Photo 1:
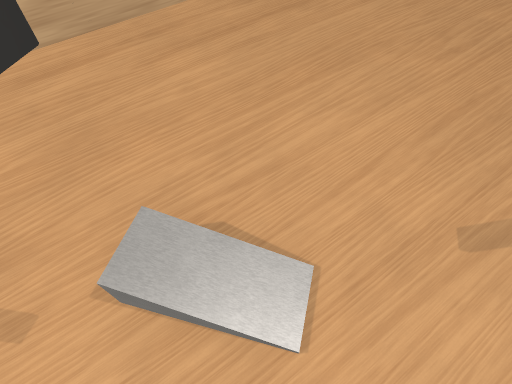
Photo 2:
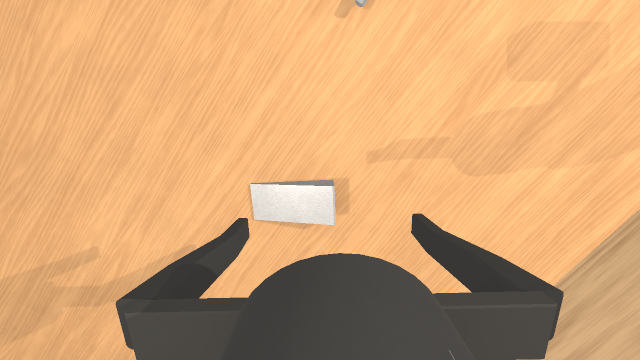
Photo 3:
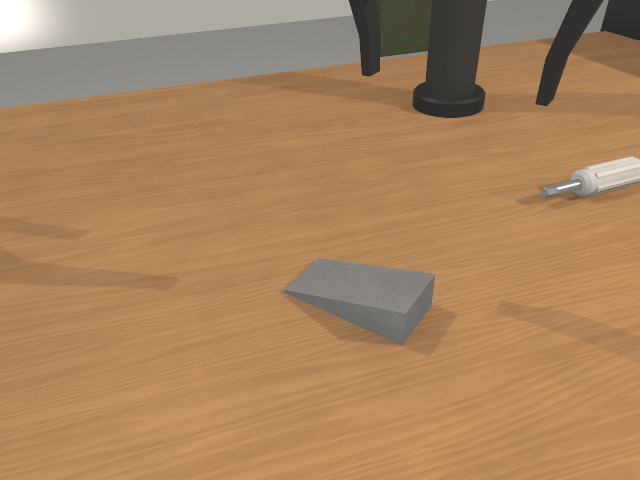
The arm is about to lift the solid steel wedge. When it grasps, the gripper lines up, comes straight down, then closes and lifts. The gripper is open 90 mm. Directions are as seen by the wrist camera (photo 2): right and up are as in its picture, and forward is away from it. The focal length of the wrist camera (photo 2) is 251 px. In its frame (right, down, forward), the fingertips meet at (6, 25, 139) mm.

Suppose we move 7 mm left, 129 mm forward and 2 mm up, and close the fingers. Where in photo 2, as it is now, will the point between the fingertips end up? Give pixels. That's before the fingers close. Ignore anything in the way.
(318, 201)

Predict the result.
It slips out of the fingers as they lift.

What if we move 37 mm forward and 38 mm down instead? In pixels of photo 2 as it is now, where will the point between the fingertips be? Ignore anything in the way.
(327, 270)

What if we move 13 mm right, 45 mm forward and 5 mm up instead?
(345, 208)
